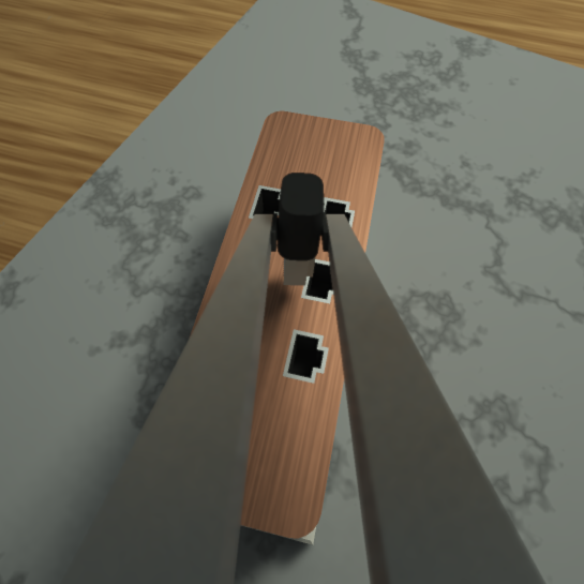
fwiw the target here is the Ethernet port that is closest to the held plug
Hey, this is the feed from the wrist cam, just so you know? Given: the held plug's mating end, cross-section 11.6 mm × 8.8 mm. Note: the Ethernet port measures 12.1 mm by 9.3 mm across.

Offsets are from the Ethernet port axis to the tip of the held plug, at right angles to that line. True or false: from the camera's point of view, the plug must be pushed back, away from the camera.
True
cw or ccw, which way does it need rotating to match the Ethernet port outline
cw
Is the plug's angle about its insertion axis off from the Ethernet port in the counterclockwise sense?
Yes.
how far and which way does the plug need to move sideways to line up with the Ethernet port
8.2 mm right
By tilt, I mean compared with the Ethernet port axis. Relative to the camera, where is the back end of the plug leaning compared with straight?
Away from the camera
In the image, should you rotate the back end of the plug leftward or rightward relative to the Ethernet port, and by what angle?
Leftward, 3°
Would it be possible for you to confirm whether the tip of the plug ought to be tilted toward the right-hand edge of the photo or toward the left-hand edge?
It ought to be tilted toward the right-hand edge.
